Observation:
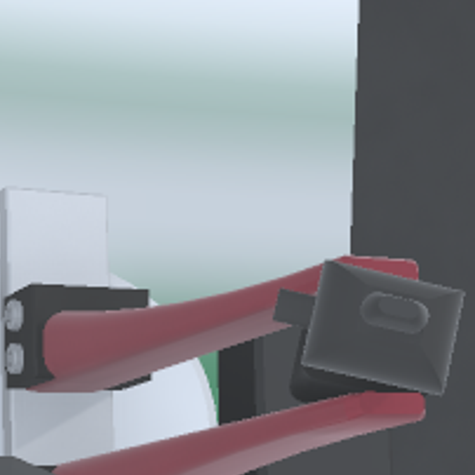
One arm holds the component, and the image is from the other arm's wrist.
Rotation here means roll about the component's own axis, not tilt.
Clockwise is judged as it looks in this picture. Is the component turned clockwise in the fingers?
yes
